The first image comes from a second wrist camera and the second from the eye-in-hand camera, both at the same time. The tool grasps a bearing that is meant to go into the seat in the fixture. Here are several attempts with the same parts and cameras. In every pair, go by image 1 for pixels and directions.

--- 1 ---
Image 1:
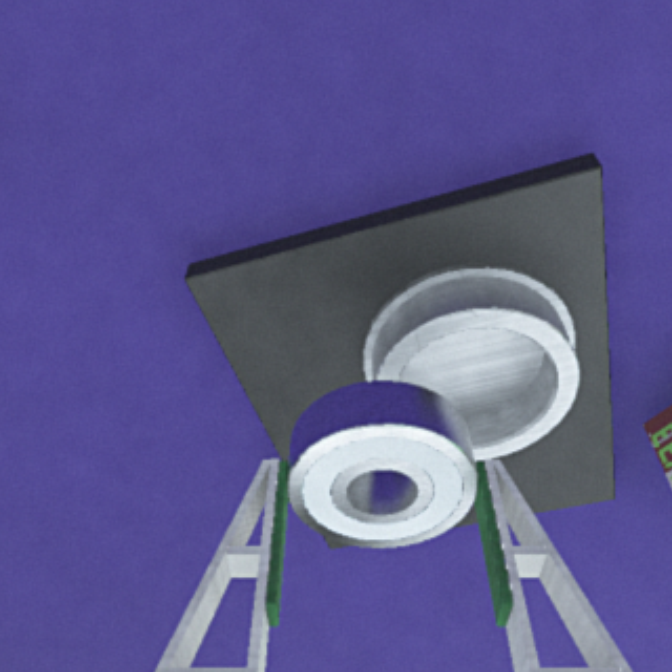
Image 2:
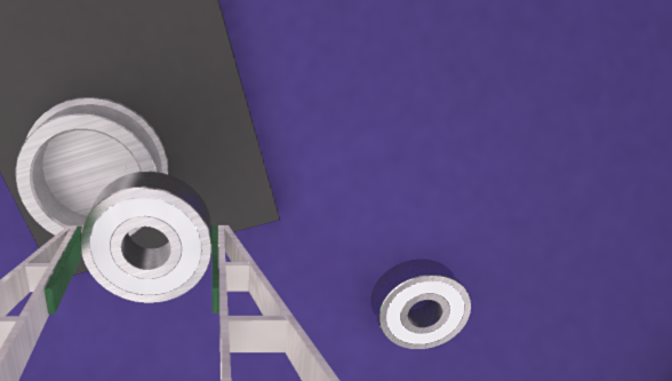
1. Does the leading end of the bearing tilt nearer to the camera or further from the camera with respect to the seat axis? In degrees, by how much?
0.2 deg nearer

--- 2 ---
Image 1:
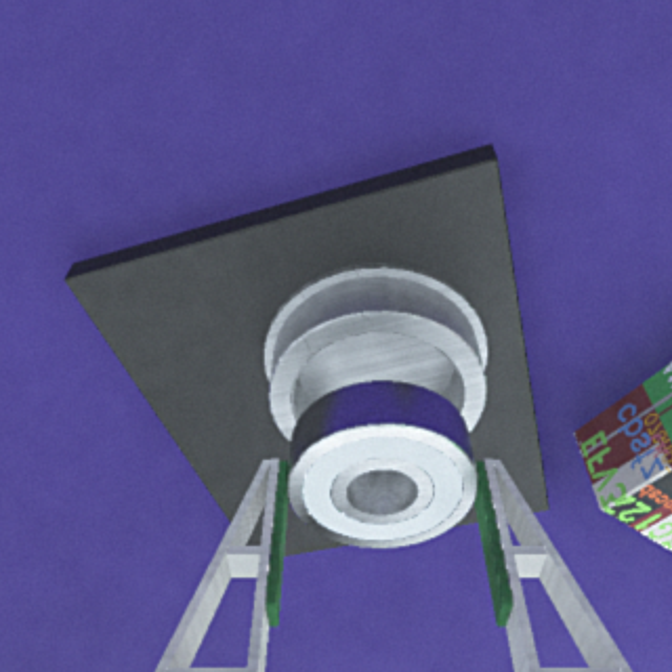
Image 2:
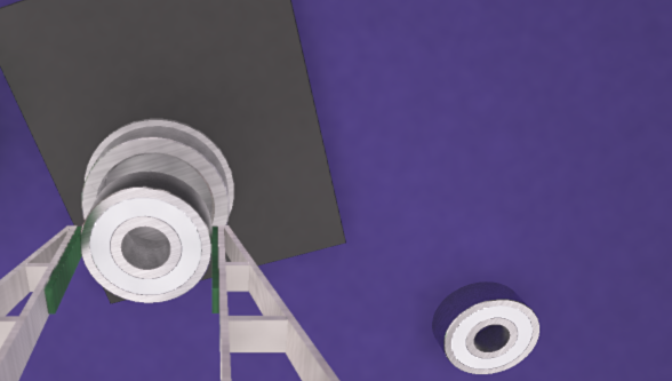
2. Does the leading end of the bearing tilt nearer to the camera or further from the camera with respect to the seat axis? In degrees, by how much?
0.0 deg

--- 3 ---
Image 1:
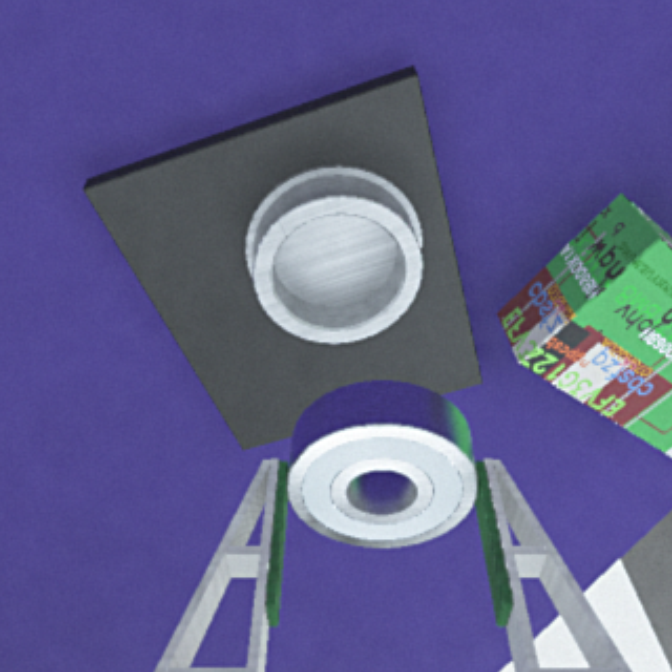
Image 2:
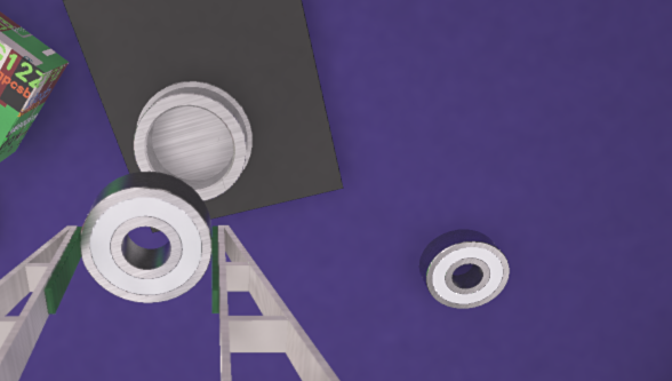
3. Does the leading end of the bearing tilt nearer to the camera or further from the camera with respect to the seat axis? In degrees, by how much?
1.1 deg further
